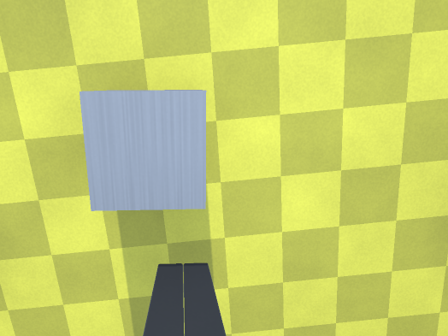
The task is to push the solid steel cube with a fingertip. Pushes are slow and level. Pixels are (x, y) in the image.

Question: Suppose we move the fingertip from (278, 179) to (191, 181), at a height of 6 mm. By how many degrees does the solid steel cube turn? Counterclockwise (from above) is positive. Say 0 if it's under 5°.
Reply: -11
